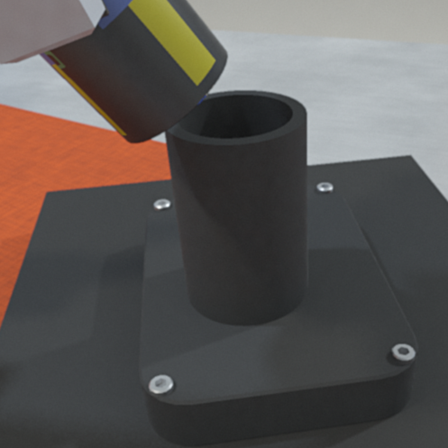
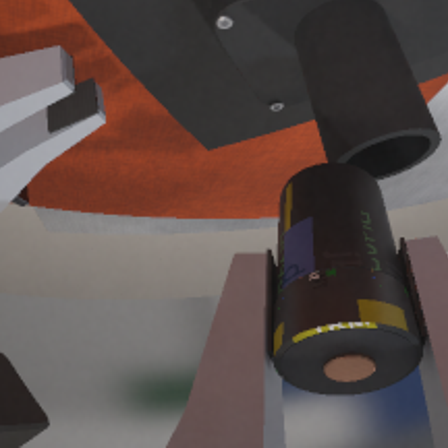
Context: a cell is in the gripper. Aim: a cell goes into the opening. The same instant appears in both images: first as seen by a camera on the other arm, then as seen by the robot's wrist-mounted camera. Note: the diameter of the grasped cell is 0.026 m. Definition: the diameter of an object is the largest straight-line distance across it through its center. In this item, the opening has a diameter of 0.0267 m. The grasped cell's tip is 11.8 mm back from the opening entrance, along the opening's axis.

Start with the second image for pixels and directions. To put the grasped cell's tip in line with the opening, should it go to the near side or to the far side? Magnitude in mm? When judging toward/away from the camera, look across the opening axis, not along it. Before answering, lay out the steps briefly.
The second image: tip at (331, 202), opening at (387, 158)
The first image: tip at (176, 95), opening at (235, 114)
Let g be the gap along the axis, d the offset away from the second image's camera, and s the offset to the right in the second image
s ≈ -17.9 mm
In the second image it looks 6.3 mm out along the axis: 0.93 g + 0.37 d + 0.02 s = 6.3
In the first image it looks -11.1 mm across the axis (right is positive): 1.0 d - 0.02 s = -11.1
Solving: g = 11.7 mm, d = -11.5 mm
Answer: Far side, 11.5 mm
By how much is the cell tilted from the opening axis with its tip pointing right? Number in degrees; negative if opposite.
4
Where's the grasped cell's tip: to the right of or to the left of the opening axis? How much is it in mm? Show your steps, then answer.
Tip at (331, 202), opening at (387, 158)
Gap along the axis ≈ 11.8 mm
Pushed straight in, it lands at (319, 162)
Its miss has a component of 65.3 px left
Scale that way ≈ 3.65 px/mm
Offset = 65.3 / 3.65 = 17.9 mm
Answer: Left, 17.9 mm
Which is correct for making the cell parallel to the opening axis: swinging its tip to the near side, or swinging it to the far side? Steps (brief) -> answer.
If it were straight, the cell would be seen about 72° from end-on
It's seen about 38° from end-on
Its rear end leans 72 - 38 = 34° to the near side, so its tip points to the far side
Answer: Near side
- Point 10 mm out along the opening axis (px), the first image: (232, 71)
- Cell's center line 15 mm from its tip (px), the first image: (121, 34)
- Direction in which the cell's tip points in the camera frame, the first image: [0.58, 0.60, 0.54]
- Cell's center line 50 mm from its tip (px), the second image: (349, 364)
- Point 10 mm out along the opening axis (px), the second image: (398, 188)
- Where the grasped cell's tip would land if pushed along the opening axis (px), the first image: (183, 151)
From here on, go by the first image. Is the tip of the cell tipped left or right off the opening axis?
Right
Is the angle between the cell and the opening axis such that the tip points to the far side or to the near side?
Far side
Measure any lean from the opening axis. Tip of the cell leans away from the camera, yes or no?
Yes
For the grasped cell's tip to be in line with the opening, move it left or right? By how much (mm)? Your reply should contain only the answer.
Right, 11.9 mm
